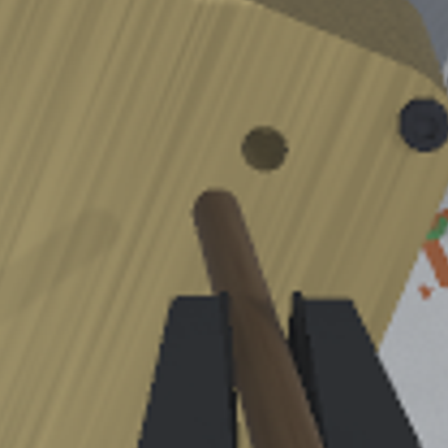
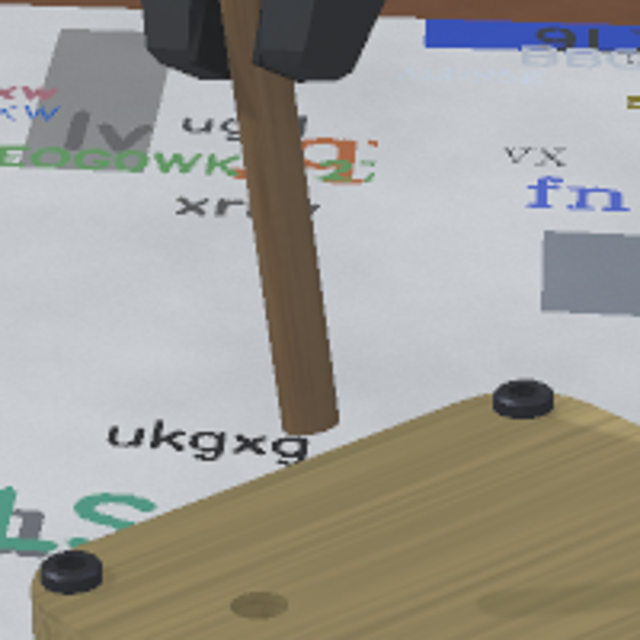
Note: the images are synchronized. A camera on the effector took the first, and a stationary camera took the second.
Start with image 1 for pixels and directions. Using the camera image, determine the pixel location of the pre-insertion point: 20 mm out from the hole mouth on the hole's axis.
(261, 205)
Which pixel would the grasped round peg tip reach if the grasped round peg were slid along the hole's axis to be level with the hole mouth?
(224, 156)
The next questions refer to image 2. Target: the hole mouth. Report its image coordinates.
(259, 605)
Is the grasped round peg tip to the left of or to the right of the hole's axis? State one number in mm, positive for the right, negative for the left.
4.7
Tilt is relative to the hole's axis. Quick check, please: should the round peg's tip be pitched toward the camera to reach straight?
No
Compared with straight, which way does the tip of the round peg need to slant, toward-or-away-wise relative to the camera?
Away from the camera
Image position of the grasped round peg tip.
(311, 424)
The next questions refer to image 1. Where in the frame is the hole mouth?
(264, 148)
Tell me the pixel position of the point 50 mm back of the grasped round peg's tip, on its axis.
(282, 431)
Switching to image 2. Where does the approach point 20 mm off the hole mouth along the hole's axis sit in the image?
(258, 415)
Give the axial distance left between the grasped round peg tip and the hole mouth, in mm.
19.6 mm
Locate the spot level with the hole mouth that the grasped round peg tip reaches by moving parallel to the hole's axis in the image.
(309, 611)
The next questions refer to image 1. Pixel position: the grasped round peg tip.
(216, 212)
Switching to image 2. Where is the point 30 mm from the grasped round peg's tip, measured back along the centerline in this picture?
(266, 106)
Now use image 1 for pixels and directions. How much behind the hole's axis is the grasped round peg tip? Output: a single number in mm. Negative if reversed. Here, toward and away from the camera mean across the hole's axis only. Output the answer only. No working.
1.5
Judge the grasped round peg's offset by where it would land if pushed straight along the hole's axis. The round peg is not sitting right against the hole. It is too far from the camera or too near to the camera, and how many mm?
Too far from the camera, by 1.5 mm.
